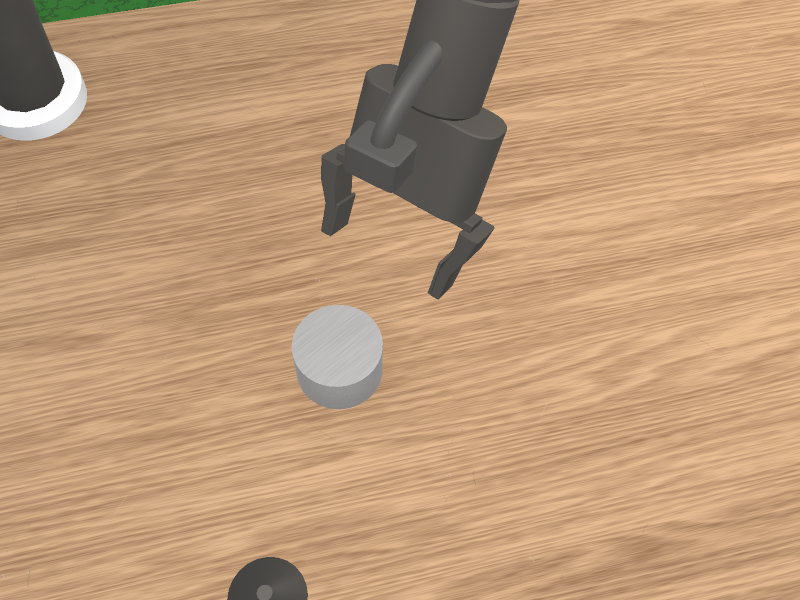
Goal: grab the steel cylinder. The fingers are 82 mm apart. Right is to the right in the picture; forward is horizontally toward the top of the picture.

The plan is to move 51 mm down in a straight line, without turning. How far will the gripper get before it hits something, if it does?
All the way
